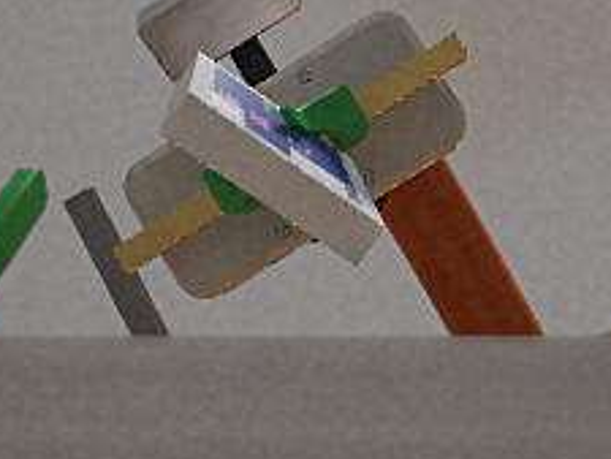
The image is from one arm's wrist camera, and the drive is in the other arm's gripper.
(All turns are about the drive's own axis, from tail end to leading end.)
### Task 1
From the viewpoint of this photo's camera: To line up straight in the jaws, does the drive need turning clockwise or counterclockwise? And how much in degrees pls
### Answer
clockwise, 21°

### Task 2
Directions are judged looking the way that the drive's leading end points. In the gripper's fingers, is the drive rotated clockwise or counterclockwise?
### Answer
clockwise

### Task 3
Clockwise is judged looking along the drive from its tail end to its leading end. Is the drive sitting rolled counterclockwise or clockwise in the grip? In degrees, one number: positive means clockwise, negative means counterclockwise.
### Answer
21

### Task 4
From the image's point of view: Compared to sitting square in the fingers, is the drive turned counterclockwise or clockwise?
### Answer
counterclockwise
